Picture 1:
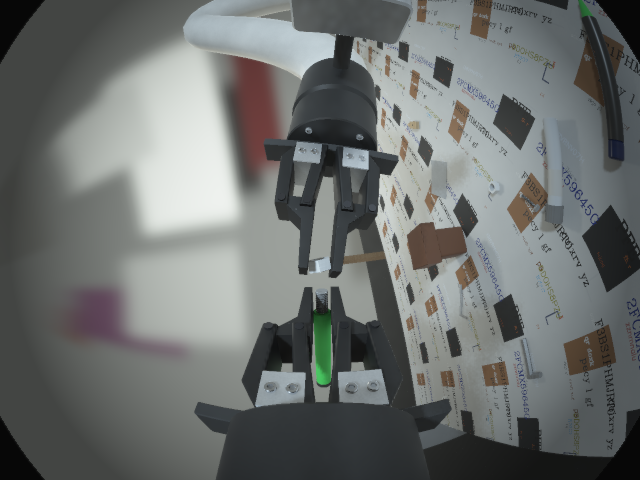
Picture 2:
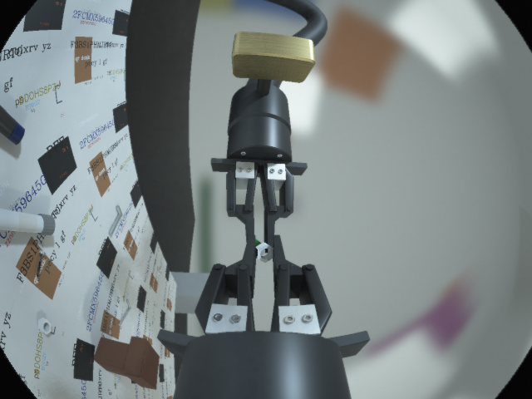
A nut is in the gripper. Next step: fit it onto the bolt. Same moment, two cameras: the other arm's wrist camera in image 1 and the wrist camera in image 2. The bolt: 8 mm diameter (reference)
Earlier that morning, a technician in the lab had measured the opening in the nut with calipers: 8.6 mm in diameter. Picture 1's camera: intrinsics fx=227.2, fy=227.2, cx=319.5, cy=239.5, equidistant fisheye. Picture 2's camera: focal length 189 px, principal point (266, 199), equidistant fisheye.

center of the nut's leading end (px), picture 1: (320, 270)
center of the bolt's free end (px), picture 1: (321, 290)
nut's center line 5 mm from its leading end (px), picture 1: (319, 262)
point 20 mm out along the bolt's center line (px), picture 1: (320, 260)
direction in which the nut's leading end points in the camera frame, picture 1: [0.20, 0.98, 0.03]
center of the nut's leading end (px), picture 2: (263, 251)
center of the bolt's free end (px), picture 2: (260, 251)
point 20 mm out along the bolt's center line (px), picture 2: (263, 255)
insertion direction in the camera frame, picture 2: [-0.14, 0.13, 0.98]
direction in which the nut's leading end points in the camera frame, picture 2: [-0.31, -0.06, 0.95]
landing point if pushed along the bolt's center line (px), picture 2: (260, 248)
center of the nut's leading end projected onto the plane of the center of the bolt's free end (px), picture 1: (321, 292)
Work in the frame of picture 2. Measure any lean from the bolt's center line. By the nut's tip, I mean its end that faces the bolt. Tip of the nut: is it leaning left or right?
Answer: Left.
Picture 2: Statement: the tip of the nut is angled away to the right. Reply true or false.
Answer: false
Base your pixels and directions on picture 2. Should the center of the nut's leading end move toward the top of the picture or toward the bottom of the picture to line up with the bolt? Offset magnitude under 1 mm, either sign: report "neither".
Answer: down
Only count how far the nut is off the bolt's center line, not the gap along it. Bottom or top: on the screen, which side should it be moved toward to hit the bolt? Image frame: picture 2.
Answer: bottom
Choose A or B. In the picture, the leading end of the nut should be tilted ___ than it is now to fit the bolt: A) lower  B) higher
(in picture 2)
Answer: A
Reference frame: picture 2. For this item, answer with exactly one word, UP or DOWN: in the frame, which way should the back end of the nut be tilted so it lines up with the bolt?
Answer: UP
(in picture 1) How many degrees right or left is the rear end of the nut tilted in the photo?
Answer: 10° left.
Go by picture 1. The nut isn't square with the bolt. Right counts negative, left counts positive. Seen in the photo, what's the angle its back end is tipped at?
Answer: 10°
